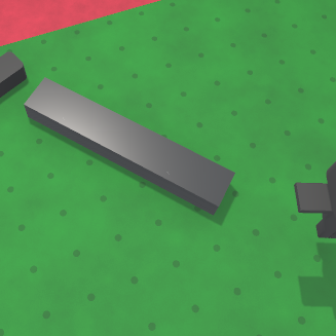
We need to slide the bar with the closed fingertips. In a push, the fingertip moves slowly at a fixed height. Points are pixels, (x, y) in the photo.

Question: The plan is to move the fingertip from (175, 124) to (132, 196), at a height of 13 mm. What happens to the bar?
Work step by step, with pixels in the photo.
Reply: In the photo, it goes mostly down.
The center of mass is at (125, 143).
The push's line passes right of the center of mass.
Pushing down, right of the center of mass, turns it clockwise.
Answer: It slides, and turns clockwise by about 35° (seen from above).
